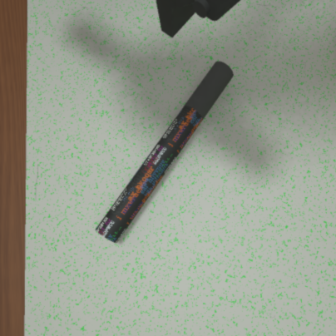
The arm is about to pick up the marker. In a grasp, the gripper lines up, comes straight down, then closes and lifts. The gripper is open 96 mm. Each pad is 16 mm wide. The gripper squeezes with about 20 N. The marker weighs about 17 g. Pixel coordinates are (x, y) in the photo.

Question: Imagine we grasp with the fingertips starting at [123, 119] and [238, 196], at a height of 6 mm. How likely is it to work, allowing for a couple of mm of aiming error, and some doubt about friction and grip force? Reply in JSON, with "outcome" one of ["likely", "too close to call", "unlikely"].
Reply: {"outcome": "likely"}
